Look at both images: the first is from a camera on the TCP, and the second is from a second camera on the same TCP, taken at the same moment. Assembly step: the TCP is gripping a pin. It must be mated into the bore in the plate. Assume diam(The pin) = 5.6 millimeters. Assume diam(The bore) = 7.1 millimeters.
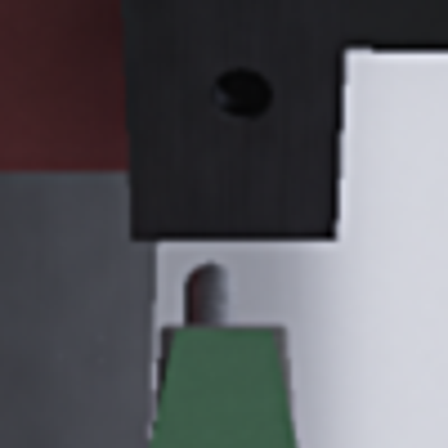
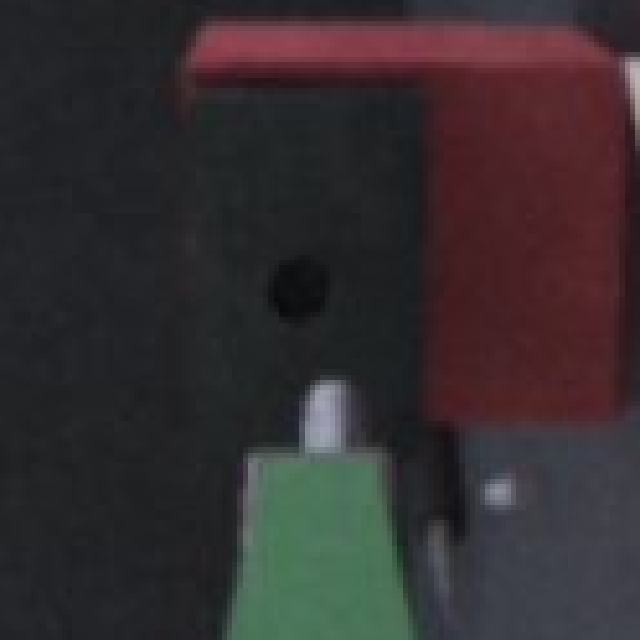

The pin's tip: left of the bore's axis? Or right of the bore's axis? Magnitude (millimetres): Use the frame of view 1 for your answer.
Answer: left, 3.3 mm
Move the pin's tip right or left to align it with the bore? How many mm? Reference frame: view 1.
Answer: right, 3.3 mm
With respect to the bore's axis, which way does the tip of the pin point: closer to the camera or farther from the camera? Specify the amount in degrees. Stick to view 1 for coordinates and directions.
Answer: farther, 10°
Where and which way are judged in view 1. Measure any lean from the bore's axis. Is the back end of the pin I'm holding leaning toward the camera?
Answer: Yes.
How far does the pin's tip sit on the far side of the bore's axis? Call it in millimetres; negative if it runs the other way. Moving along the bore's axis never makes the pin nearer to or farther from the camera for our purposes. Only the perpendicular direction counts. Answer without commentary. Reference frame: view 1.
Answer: -0.8
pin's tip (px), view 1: [210, 285]
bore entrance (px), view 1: [241, 95]
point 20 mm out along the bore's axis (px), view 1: [241, 182]
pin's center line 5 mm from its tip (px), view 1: [210, 308]
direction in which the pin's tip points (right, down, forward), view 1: [0.00, -0.43, 0.90]
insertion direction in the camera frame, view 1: [0.01, -0.58, 0.81]
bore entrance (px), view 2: [301, 291]
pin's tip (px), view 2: [334, 407]
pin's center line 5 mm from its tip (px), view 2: [335, 432]
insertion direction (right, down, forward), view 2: [-0.01, -0.27, 0.96]
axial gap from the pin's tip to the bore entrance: 41.2 mm
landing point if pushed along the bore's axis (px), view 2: [329, 298]
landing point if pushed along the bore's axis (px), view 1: [215, 90]
